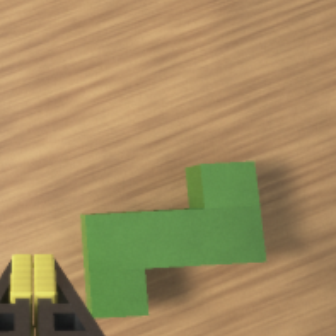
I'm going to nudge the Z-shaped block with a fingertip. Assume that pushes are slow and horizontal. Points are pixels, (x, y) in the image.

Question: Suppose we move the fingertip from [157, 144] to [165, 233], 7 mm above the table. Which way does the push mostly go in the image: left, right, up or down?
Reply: down

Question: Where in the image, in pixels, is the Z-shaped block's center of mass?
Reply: [168, 236]

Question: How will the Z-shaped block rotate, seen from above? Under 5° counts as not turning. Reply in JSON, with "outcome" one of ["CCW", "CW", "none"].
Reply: {"outcome": "none"}
